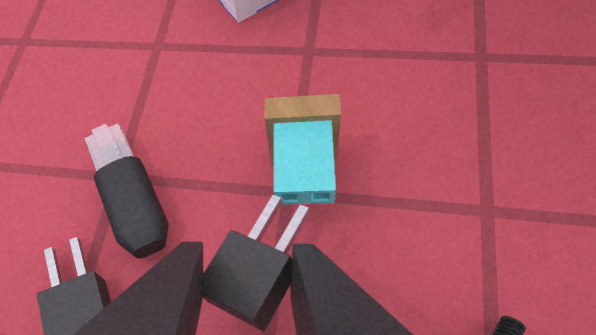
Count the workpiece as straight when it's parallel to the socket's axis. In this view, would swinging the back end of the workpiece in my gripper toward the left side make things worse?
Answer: Yes
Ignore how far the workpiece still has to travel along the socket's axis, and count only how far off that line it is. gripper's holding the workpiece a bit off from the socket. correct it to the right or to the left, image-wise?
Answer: to the right
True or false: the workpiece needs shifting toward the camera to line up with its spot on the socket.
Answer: False
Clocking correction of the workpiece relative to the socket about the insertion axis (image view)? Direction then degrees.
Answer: CW 12 deg
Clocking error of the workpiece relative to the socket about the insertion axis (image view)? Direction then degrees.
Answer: CCW 12 deg
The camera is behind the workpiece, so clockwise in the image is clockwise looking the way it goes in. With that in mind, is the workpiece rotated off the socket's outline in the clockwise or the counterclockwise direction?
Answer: It's rotated off in the counterclockwise direction.
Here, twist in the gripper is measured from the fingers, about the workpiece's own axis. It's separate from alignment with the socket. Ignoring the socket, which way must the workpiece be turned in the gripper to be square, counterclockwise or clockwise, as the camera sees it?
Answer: It must be turned clockwise in the gripper.
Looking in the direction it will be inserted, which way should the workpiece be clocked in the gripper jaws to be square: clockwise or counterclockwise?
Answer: Clockwise
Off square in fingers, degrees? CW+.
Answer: -20°
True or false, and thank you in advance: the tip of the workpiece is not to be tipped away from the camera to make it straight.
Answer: False
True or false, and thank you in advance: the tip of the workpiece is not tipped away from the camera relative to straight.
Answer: True
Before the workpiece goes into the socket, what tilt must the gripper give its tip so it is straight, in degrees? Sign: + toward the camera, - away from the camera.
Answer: -2°
